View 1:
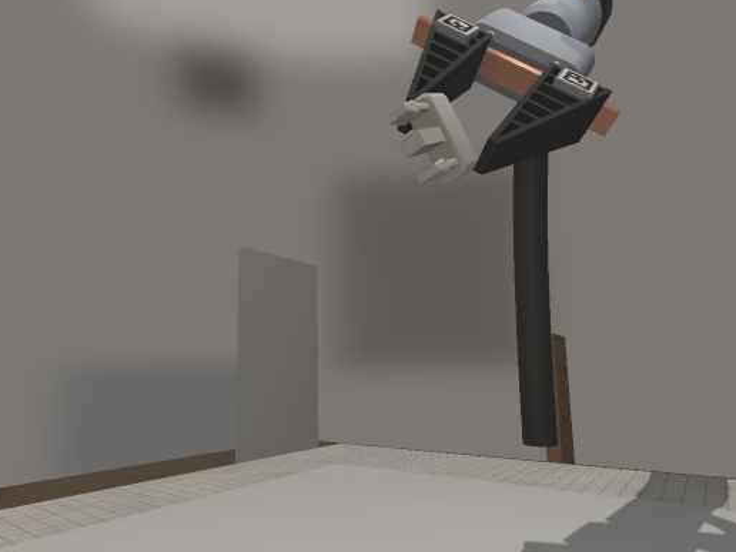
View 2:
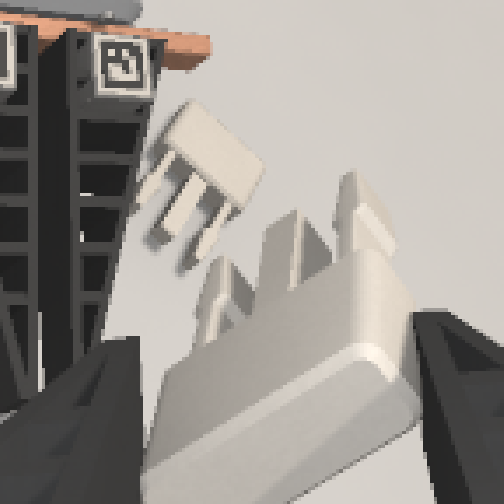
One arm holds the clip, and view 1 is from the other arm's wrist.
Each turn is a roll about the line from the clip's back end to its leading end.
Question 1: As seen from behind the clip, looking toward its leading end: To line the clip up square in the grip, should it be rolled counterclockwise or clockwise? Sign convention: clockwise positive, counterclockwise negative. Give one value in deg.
32

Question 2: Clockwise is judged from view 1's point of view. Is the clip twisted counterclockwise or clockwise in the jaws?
Clockwise
